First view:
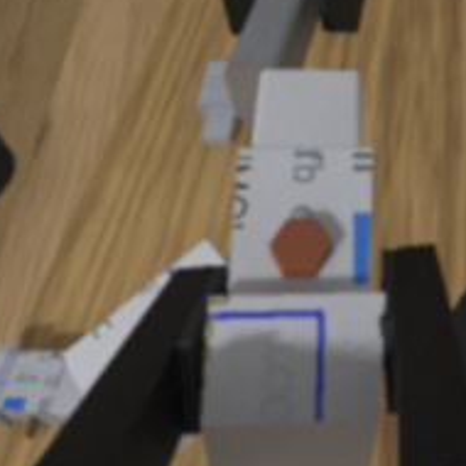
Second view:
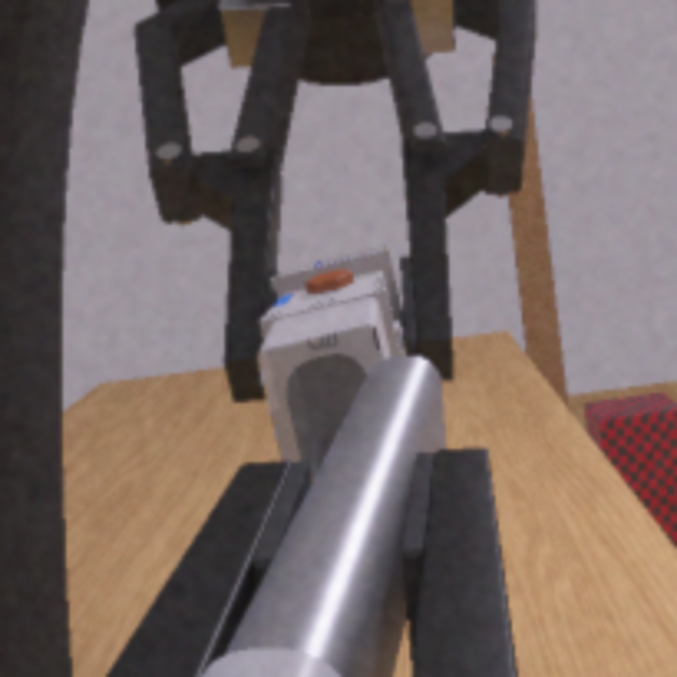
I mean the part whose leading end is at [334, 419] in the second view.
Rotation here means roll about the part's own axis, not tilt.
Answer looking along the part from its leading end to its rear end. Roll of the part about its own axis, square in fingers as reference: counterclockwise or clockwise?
counterclockwise
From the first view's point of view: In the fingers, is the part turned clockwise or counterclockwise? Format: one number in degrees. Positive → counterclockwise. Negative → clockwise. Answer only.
-8
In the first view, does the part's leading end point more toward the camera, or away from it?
away
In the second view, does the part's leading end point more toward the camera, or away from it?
toward
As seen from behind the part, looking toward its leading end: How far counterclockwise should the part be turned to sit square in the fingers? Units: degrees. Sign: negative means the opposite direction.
8
